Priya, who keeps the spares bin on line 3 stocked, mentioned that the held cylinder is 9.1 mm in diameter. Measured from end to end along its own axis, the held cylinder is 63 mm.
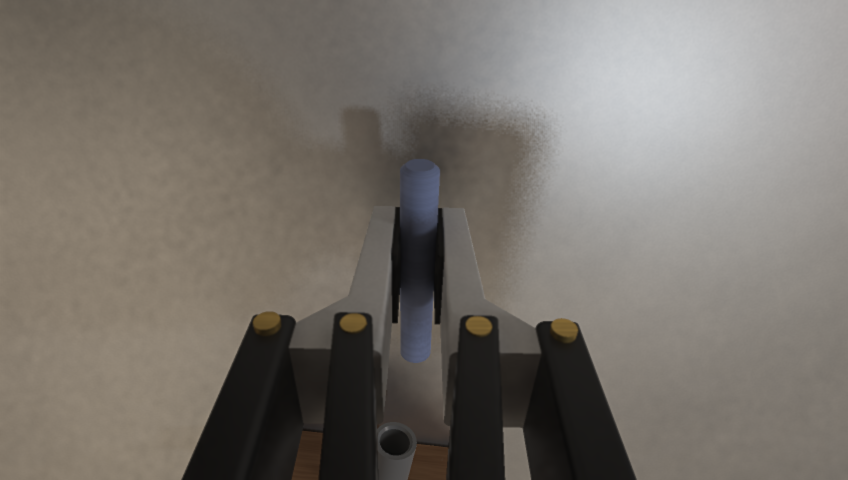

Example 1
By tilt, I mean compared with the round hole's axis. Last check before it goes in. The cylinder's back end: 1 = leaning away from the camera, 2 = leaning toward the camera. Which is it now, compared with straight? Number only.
2
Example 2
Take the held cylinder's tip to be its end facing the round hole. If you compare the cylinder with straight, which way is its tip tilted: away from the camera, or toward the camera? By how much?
Away from the camera, 7 degrees
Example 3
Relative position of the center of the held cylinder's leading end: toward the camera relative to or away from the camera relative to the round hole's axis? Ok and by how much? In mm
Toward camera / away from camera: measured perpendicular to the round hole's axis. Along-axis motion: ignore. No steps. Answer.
toward, 1.1 mm
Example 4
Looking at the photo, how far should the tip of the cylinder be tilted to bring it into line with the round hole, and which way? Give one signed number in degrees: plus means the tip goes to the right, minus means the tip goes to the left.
-8°
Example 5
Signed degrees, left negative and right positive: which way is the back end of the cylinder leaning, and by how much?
-8°
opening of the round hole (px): (395, 440)
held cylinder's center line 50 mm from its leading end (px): (418, 213)
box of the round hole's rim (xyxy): [379, 427, 410, 453]
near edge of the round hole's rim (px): (392, 453)
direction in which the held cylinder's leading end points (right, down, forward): [-0.03, 0.82, 0.57]
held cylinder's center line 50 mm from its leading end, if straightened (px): (449, 206)
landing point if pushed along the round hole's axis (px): (394, 443)
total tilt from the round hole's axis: 10°
